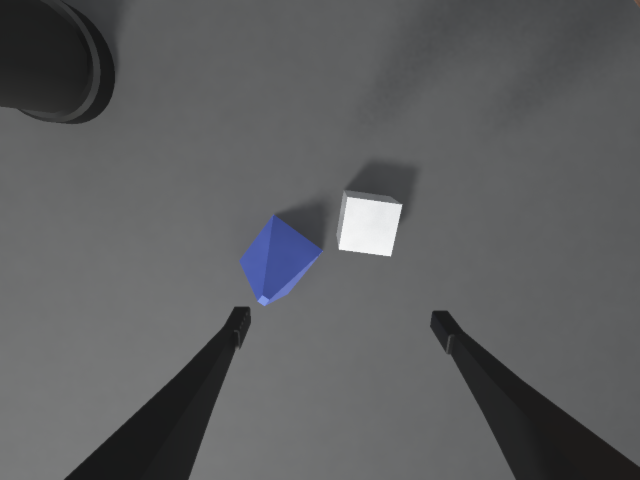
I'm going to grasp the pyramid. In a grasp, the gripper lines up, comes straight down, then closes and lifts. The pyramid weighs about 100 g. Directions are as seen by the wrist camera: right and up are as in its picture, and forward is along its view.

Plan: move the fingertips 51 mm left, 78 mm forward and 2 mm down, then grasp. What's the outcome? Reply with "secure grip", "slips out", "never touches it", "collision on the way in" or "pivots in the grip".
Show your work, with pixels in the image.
Open fingertips: (205, 291) and (320, 293)
Their height above the table: 78 mm
Way in: clear.
The fingers overlap it by 12 mm from their tips.
Width at the pads: 17 mm
Once gripped, the pads press on it about 20° from head-on.
Weight: about 100 g
Center of mass: (277, 265), 0 mm horizontally from the middle of where it's gripped
The pads can hold that.
Answer: secure grip
